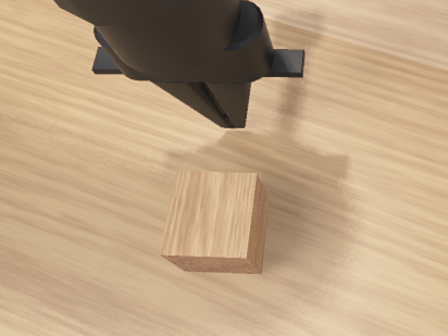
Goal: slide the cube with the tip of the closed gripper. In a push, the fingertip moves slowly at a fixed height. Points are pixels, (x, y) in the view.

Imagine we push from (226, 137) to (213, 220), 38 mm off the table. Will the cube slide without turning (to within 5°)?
Yes.
